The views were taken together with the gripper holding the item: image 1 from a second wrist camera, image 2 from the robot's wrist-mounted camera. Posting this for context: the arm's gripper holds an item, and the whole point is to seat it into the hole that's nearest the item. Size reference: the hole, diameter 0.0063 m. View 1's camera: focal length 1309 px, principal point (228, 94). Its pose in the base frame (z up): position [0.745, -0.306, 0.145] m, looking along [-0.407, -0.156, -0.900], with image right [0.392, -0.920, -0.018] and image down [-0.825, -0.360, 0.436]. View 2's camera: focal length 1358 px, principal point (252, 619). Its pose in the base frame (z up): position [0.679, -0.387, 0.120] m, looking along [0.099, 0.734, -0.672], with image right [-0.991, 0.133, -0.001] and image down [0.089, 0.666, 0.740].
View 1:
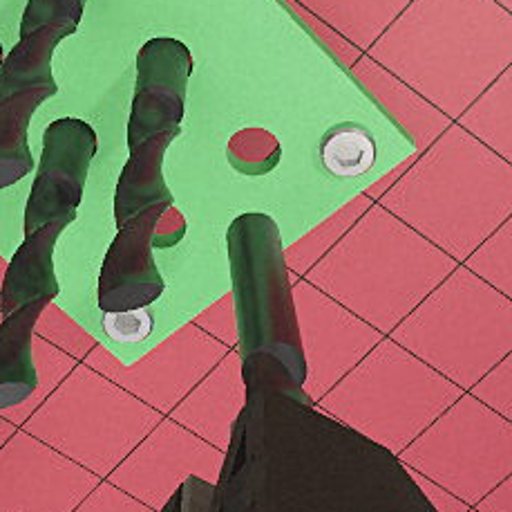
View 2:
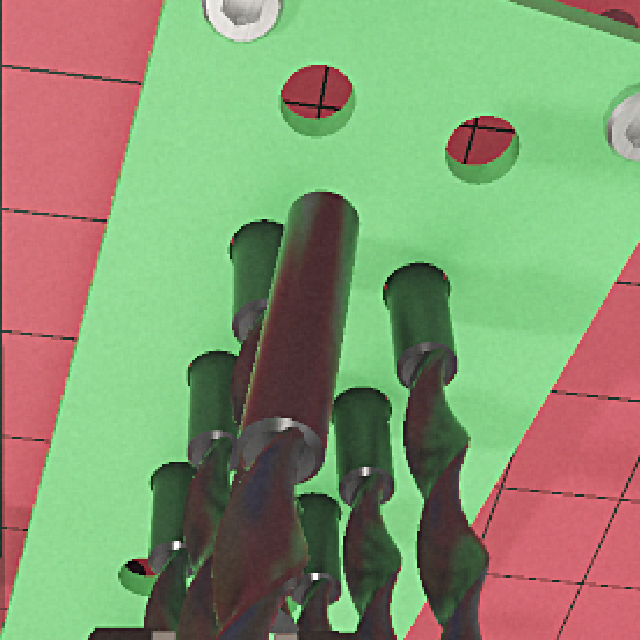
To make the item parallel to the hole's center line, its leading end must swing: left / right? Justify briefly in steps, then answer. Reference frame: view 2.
Leading end at (323, 220)
30 mm back along its center line: (272, 497)
If it were straight, that would be at (341, 500)
The difference has a component of 68.8 px left
At about 17.26 px/mm, that's 68.8 / 17.26 = 4.0 mm
Its back end leans asin(4.0 / 30) = 8° that way, so its leading end points right
Answer: Left

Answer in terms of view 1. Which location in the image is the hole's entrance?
(253, 151)

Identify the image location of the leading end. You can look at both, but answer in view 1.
(252, 234)

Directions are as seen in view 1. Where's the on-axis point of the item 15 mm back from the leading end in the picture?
(264, 306)

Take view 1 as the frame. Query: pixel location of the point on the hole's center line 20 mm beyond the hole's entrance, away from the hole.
(253, 248)

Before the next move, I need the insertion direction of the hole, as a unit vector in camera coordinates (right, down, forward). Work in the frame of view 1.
[0.02, -0.44, 0.90]

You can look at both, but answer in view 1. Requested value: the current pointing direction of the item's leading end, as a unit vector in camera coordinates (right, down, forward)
[-0.05, -0.33, 0.94]

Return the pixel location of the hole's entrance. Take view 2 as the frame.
(317, 101)

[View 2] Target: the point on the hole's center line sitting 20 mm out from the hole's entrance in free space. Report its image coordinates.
(326, 236)

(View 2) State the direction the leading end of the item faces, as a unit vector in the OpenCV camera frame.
[0.13, -0.73, 0.67]

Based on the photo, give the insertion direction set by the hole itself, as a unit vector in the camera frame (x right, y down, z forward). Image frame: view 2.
[0.00, -0.74, 0.67]

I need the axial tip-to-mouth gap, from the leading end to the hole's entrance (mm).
17.6 mm

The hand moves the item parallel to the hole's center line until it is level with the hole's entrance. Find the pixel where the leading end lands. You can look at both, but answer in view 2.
(316, 103)

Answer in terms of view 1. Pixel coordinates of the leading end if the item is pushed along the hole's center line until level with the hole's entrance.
(252, 150)
